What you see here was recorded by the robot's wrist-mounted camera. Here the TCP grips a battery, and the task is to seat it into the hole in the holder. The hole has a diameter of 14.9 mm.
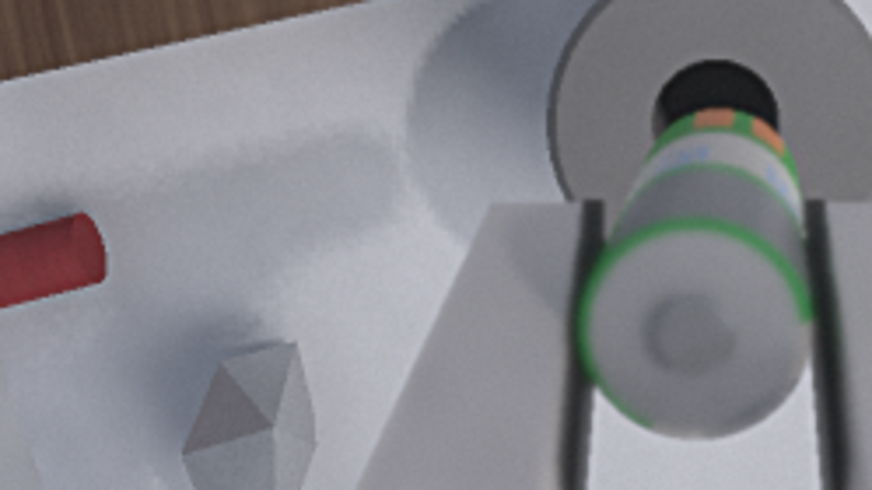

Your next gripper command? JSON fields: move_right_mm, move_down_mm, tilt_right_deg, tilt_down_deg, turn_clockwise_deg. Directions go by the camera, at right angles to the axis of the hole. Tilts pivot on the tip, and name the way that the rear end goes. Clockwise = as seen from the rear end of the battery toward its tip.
{"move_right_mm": -0.1, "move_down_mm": -0.2, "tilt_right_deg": 2, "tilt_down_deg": 0, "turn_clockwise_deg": 0}
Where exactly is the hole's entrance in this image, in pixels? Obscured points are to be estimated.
[715, 122]
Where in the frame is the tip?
[719, 186]
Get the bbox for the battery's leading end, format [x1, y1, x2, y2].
[642, 109, 797, 262]
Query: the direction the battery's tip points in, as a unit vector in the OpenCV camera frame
[0.04, -0.05, 1.00]
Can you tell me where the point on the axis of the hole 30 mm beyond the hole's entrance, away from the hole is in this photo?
[718, 166]
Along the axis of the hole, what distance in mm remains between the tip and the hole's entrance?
Hard to tell when looking along the axis: probably 31 to 51 mm. A look from the side would help.
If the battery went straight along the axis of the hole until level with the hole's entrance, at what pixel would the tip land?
[716, 124]
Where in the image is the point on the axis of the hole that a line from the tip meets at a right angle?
[718, 184]
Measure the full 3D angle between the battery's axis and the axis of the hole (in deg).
2
